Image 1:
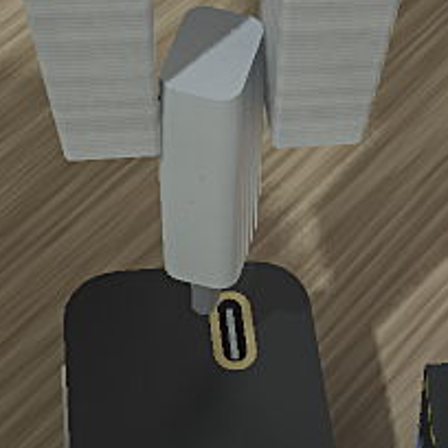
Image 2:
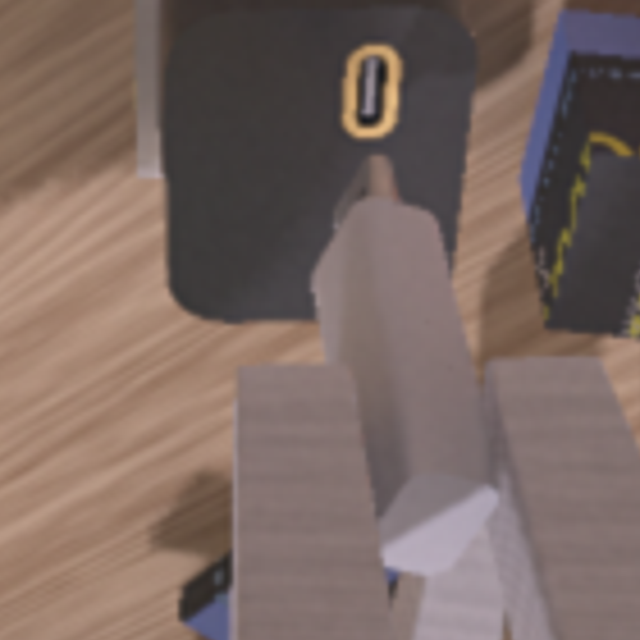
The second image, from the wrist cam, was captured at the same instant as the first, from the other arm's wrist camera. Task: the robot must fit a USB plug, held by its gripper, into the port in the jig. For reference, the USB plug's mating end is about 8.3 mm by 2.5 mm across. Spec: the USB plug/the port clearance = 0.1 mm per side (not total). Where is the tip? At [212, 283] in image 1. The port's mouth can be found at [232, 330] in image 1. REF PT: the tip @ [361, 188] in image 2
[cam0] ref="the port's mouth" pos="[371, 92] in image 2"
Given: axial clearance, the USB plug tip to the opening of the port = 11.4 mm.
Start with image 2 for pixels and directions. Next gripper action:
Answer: Roll the USB plug 22° counterclockwise, as seen from its back end. Shift the USB plug 0.27 cm right and 0.07 cm towards the camera. Then slide it straight in.
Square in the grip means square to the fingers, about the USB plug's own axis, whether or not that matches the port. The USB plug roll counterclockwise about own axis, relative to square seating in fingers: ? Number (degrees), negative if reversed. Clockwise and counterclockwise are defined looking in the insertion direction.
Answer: -22
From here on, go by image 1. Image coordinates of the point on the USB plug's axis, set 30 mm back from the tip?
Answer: [212, 81]
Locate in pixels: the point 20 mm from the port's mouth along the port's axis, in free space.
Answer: [235, 223]
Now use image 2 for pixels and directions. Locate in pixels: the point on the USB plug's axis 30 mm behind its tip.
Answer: [421, 483]
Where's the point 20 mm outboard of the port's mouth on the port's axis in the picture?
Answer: [407, 249]
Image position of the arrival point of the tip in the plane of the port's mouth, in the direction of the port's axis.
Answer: [343, 103]
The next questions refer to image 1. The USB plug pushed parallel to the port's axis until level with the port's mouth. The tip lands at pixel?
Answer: [211, 340]
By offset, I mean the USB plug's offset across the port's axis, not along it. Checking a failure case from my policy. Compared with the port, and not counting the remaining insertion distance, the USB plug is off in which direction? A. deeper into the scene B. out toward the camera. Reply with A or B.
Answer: B
